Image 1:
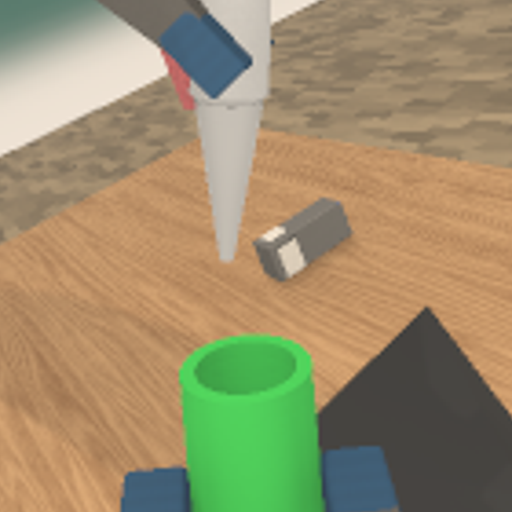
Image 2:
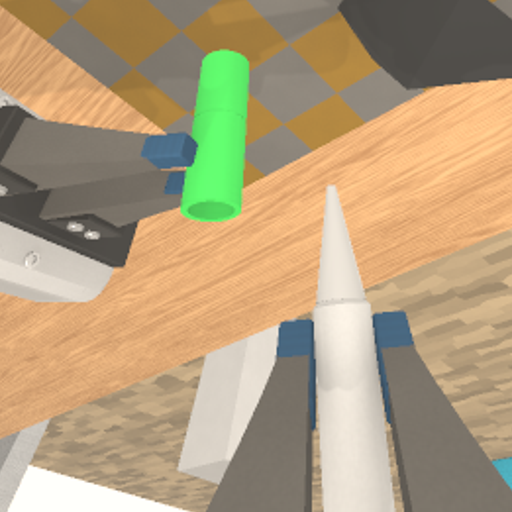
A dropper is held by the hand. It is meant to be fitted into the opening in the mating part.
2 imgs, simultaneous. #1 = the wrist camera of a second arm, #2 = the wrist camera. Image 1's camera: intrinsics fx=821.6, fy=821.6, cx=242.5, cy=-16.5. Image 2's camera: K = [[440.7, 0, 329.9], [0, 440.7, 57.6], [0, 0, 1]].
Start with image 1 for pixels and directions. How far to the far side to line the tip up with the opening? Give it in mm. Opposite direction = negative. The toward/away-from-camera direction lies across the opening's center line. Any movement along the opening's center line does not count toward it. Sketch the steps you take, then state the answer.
Image 1: tip at [226, 258], opening at [245, 366]
Image 2: tip at [331, 186], opening at [211, 210]
Let g be the gap along the axis, d the offset away from image 1's camera, and s the offset to the right in image 1
s ≈ -1.3 mm
In image 1 it looks 15.2 mm out along the axis: 0.89 g + 0.46 d = 15.2
In image 2 it looks 27.7 mm across the axis (right is positive): 0.87 d + 0.49 s = 27.7
Solving: g = 0.2 mm, d = 32.6 mm
=> -32.6

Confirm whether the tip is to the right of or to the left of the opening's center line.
Left

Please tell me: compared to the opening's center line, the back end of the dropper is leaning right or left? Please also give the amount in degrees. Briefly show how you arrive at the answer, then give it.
Tip at [226, 258]
30 mm back along its center line: [229, 65]
If it were straight, that would be at [210, 66]
The difference has a component of 19.5 px right
At about 6.58 px/mm, that's 19.5 / 6.58 = 3.0 mm
Its back end leans asin(3.0 / 30) = 6° that way, so its tip points left
=> Right, 6°
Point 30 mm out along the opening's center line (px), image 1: [223, 108]
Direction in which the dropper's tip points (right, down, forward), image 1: [-0.02, 1.00, 0.06]
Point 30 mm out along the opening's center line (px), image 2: [197, 348]
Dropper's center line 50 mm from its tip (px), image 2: [354, 461]
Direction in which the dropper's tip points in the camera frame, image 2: [-0.08, -0.82, 0.57]
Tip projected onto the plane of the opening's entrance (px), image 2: [331, 185]
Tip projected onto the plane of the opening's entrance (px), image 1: [226, 260]

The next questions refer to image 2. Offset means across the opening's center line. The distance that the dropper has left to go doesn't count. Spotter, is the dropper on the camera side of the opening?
Yes

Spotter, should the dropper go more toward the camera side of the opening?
No
